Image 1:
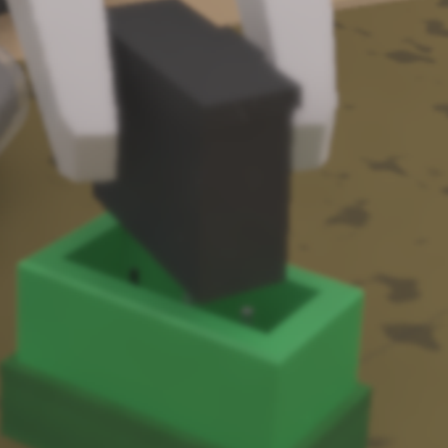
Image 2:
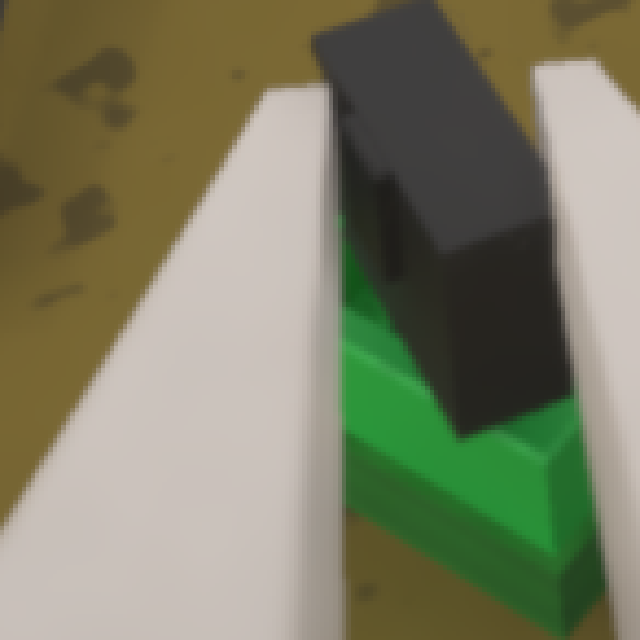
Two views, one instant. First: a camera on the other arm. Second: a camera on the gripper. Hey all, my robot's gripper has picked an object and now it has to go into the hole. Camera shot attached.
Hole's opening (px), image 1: [190, 274]
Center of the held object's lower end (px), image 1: [185, 239]
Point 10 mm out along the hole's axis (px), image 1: [194, 171]
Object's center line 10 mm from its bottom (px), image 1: [186, 138]
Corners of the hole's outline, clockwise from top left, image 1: [60, 258], [121, 221], [323, 291], [267, 335]
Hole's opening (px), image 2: [451, 301]
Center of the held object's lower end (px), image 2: [453, 314]
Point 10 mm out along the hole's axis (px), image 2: [438, 204]
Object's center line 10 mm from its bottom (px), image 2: [444, 210]
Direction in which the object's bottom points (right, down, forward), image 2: [0.05, 0.83, 0.56]
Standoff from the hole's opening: 2 mm
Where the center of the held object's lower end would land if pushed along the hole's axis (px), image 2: [456, 332]
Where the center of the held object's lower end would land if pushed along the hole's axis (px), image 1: [184, 259]
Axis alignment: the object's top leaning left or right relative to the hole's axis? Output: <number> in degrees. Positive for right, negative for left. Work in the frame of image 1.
-1
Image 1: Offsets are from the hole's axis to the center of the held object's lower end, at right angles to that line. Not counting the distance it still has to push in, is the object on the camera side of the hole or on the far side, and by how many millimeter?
On the far side, 3 mm.
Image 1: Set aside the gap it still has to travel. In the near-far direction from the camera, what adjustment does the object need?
Move it nearer the camera.
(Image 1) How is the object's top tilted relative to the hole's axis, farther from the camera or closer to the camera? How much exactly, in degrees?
2 degrees closer
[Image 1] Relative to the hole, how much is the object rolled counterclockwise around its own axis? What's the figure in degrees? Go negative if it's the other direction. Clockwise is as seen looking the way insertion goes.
-28
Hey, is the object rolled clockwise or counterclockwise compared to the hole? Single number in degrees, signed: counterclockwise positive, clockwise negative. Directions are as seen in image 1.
-28
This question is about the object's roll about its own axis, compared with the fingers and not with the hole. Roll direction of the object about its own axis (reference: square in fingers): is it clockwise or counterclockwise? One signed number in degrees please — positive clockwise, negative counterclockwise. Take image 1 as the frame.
-20
